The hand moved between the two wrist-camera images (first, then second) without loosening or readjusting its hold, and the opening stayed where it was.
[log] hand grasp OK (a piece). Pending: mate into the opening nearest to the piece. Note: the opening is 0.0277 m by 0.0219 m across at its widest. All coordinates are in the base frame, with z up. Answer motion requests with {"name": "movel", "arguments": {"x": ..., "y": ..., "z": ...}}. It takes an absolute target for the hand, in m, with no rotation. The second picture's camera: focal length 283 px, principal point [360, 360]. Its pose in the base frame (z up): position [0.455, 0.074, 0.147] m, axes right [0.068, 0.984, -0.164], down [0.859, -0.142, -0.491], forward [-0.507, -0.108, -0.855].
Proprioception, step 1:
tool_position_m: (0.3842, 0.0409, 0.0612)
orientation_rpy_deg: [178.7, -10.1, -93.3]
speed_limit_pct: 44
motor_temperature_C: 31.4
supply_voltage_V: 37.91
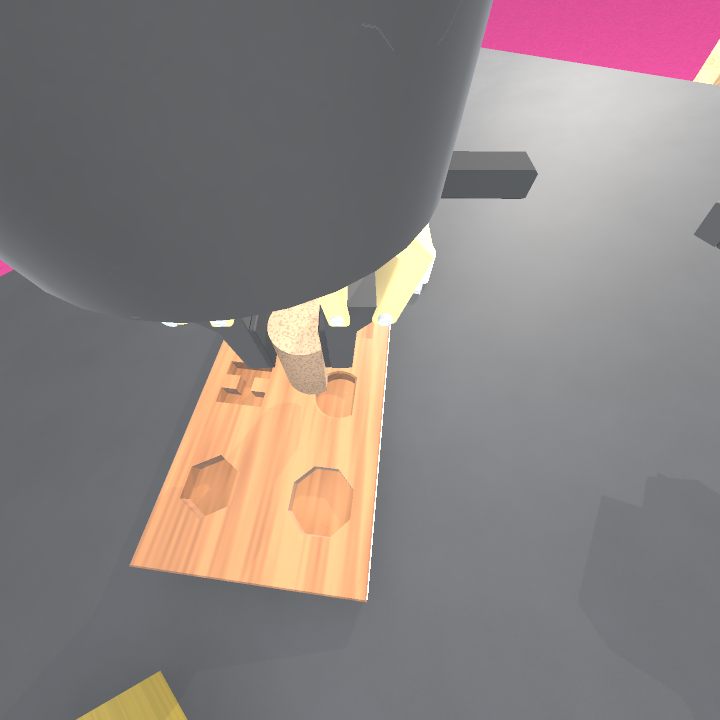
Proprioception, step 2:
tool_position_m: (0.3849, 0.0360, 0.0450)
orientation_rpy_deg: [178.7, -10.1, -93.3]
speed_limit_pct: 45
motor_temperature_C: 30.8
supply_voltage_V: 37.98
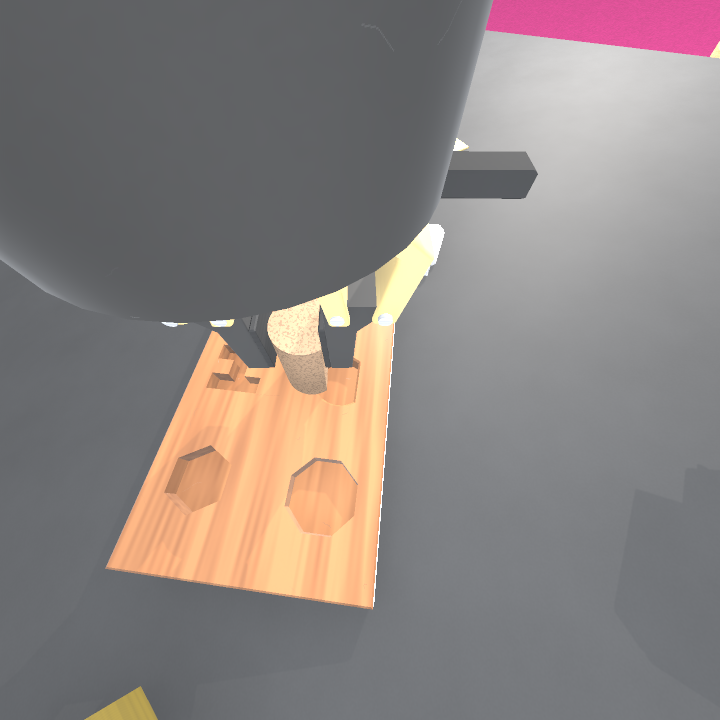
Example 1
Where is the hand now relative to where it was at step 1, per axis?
(0.0007, -0.0049, -0.0162)
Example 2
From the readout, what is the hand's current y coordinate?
0.0360 m
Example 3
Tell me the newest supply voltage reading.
37.98 V
